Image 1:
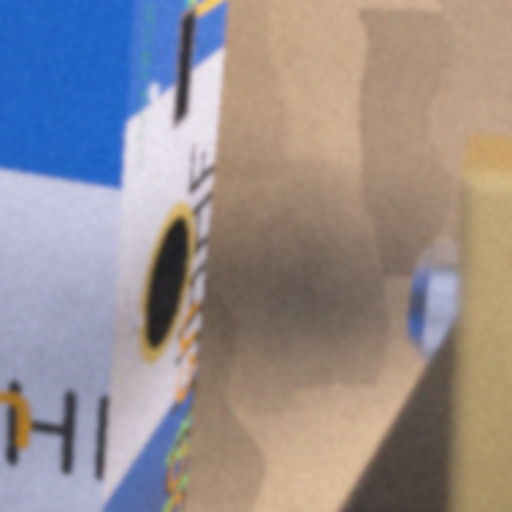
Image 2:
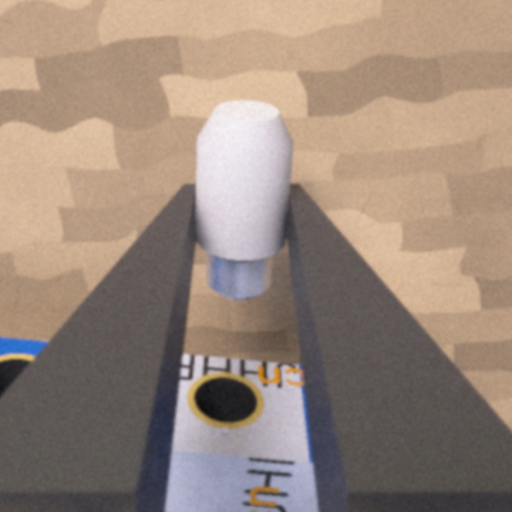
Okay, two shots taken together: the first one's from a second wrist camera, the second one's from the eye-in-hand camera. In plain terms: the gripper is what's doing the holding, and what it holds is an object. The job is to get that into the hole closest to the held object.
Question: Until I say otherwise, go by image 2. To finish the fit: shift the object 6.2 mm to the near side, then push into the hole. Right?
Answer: Not yet. Swing the object's back end 3.7 degrees right, pivoting on its tip. Then make that move, and slide it straight in.
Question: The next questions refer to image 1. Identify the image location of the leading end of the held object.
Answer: (414, 300)
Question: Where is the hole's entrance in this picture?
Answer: (167, 282)
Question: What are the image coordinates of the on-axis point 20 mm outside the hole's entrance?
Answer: (336, 310)
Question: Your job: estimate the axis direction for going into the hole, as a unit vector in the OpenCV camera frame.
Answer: [-0.99, -0.17, -0.01]
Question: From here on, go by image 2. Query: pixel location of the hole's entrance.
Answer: (225, 399)
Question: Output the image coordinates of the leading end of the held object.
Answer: (238, 287)
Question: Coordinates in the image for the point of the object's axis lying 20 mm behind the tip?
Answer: (241, 213)
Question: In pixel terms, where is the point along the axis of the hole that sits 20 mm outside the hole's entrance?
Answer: (234, 332)
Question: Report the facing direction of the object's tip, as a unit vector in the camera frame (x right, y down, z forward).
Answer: [-0.04, 0.94, 0.35]
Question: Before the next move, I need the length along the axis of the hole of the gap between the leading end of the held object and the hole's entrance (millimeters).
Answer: 28.4
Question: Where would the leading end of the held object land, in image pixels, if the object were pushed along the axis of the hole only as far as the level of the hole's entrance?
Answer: (226, 381)
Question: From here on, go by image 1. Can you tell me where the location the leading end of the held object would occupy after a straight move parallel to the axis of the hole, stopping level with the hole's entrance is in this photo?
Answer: (184, 261)
